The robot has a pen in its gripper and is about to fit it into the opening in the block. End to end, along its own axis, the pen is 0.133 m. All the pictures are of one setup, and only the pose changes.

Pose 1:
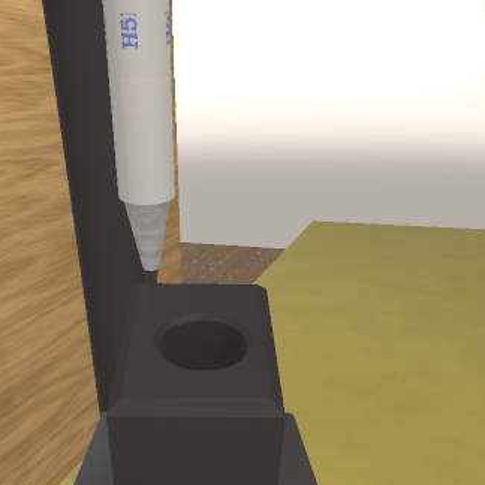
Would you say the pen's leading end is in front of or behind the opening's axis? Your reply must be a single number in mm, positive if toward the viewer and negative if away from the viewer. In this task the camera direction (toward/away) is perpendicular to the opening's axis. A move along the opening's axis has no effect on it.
-3.1
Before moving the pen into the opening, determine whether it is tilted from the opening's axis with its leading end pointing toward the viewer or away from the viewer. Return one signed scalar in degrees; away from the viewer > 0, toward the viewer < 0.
-3
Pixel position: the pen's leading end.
(152, 289)

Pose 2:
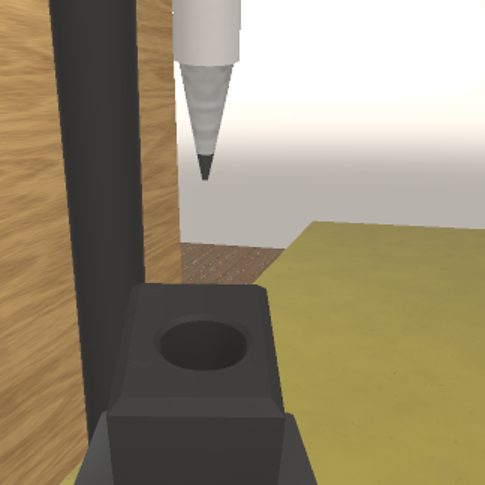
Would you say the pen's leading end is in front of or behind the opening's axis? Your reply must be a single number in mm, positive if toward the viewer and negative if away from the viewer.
0.0
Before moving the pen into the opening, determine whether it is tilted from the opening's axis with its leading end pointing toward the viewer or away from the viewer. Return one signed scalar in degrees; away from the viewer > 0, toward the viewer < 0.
0
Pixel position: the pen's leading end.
(205, 179)

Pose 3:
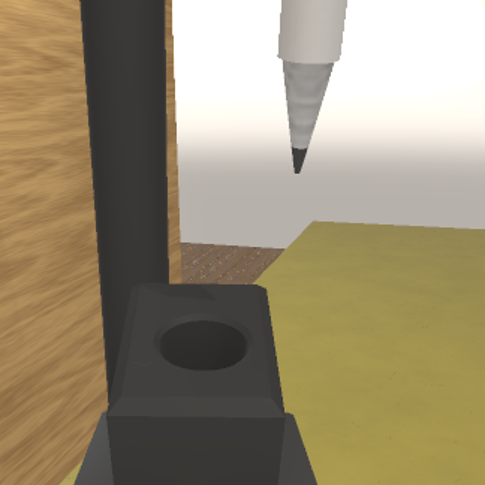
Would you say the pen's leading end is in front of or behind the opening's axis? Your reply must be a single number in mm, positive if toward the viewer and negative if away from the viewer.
-5.6
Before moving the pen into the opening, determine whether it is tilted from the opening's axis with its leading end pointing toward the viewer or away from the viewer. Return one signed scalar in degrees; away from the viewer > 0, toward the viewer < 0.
0
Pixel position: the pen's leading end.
(297, 172)

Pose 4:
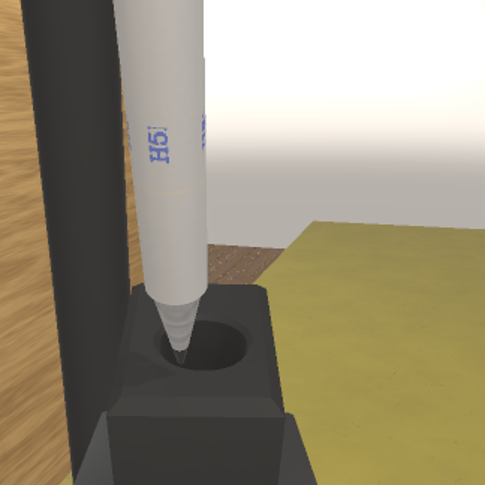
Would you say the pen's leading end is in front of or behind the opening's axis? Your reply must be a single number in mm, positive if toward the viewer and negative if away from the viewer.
10.3
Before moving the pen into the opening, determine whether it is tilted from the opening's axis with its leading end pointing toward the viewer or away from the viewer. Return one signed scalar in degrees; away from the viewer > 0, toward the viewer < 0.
11
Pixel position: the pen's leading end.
(181, 362)

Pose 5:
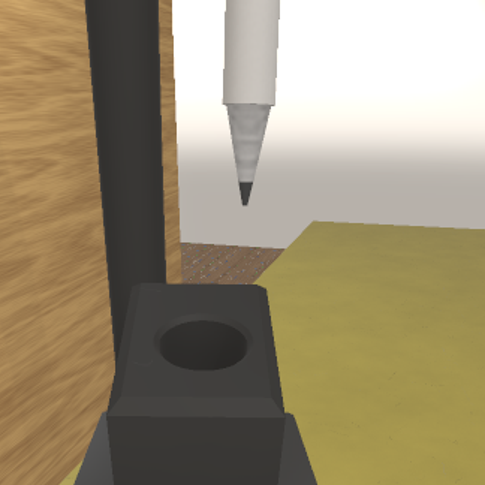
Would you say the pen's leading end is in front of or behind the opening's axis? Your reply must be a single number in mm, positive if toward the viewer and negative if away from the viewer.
-13.7
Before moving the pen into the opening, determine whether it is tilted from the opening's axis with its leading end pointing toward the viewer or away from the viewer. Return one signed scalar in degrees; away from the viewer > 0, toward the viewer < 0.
-17
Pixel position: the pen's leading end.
(244, 205)

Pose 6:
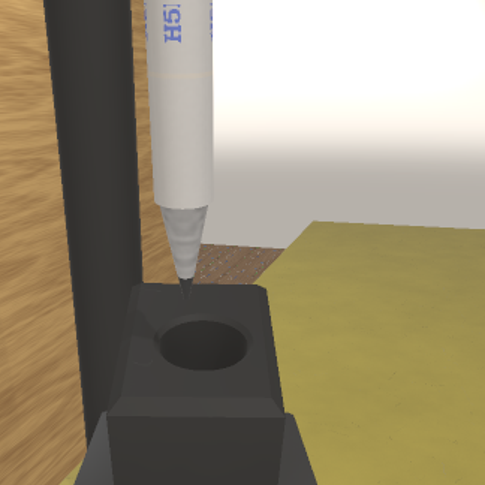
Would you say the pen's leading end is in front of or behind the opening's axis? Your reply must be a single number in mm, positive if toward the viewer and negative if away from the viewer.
2.9
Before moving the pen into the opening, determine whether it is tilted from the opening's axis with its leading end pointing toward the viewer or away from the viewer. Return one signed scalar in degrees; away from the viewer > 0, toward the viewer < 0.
-4
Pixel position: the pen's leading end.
(186, 298)
